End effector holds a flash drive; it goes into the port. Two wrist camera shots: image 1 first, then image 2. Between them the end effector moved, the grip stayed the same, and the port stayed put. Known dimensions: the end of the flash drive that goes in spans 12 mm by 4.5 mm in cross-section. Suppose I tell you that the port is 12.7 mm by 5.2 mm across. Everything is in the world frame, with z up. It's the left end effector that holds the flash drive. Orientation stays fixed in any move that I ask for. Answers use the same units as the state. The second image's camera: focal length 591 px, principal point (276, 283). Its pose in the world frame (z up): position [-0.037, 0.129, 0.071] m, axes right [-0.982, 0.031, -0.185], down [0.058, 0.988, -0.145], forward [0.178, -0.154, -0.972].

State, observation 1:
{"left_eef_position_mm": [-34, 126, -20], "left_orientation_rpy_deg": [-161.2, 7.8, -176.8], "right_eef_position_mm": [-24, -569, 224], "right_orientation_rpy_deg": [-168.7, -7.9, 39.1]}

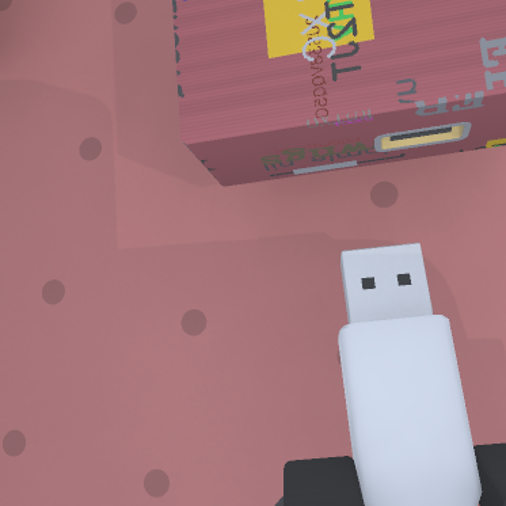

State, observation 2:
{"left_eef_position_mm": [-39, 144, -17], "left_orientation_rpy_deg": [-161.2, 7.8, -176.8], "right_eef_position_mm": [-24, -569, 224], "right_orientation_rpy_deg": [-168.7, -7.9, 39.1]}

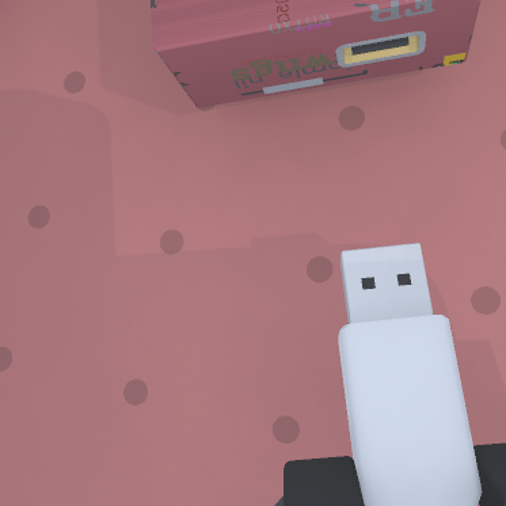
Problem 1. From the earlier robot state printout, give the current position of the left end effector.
[-39, 144, -17]
